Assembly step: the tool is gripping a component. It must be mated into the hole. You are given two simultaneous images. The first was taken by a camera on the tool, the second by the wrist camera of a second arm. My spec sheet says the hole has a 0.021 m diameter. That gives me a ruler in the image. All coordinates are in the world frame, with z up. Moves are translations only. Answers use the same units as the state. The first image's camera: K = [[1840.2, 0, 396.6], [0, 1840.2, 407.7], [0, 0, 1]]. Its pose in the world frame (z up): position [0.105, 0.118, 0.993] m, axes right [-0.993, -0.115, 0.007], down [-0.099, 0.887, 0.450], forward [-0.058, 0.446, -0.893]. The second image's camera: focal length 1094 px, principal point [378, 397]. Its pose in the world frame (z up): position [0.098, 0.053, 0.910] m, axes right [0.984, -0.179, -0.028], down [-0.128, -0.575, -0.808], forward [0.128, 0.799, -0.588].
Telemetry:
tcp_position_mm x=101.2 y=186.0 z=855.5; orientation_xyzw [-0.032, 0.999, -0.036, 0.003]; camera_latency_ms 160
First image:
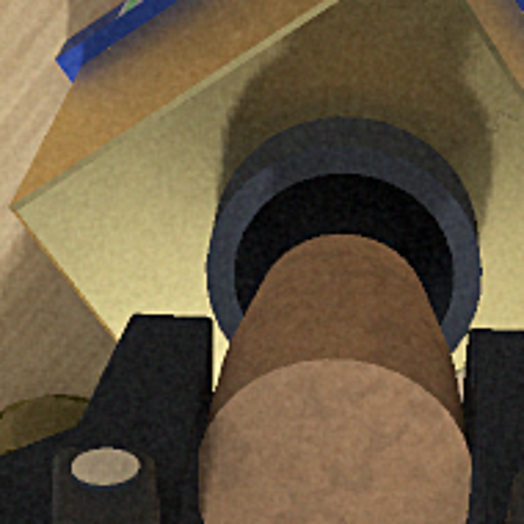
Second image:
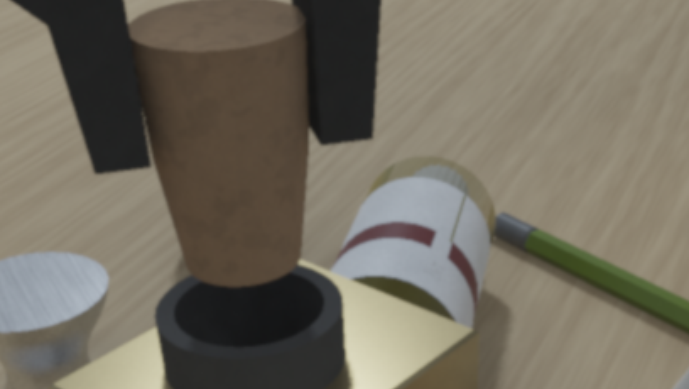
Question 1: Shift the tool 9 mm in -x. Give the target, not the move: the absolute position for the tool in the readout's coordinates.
x=92.2 y=186.0 z=855.5
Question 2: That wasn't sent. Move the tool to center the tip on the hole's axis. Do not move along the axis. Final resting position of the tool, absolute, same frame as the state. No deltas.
x=101.2 y=185.5 z=855.5
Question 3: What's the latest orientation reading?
[-0.032, 0.999, -0.036, 0.003]
